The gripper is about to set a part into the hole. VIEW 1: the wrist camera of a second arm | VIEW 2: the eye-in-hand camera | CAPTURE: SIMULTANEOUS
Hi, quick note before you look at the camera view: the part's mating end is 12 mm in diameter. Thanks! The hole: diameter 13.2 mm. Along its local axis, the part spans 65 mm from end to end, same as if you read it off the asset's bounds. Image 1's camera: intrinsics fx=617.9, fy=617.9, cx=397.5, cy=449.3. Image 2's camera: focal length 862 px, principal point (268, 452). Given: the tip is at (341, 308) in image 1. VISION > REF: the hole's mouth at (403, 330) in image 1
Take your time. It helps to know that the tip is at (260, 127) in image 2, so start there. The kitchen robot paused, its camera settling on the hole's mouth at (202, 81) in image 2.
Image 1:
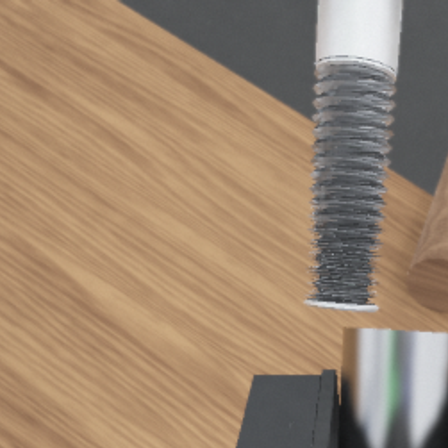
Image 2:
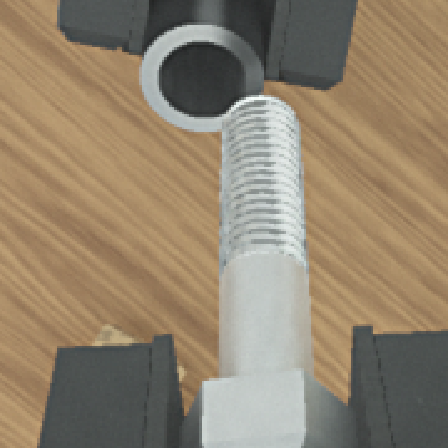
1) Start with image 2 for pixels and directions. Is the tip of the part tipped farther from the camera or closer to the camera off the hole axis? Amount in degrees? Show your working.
If it were straight, the part would be seen about 40° from end-on
It's seen about 36° from end-on
Its tail end leans 40 - 36 = 4° closer to the camera, so its tip points farther from the camera
Answer: 4° farther
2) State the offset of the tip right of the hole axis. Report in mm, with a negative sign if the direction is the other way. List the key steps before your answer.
Tip at (260, 127), hole at (202, 81)
Gap along the axis ≈ 2.8 mm
Pushed straight in, it lands at (260, 115)
Its miss has a component of 57.5 px right
Scale that way ≈ 6.66 px/mm
Offset = 57.5 / 6.66 = 8.6 mm
Answer: 8.6
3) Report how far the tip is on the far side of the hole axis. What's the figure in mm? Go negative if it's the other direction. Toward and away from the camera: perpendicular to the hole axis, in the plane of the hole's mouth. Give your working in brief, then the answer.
Image 2: tip at (260, 127), hole at (202, 81)
Image 1: tip at (341, 308), hole at (403, 330)
Let g be the gap along the axis, d the offset away from image 2's camera, and s the offset to the right in image 2
s ≈ 8.6 mm
In image 2 it looks 6.0 mm out along the axis: 0.6 g + 0.8 d - 0.04 s = 6.0
In image 1 it looks 2.8 mm out along the axis: 1.0 g = 2.8
Solving: g = 2.8 mm, d = 5.8 mm
Answer: 5.8
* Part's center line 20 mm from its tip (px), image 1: (350, 170)
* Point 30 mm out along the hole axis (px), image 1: (416, 116)
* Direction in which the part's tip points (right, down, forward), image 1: [-0.09, 0.96, 0.26]
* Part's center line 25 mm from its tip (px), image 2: (263, 242)
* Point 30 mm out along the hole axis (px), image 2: (199, 233)
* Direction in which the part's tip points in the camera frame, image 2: [-0.02, -0.83, 0.56]
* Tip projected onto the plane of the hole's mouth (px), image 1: (340, 326)
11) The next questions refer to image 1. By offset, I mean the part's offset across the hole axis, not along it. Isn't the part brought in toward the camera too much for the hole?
No
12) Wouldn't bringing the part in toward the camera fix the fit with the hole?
Yes
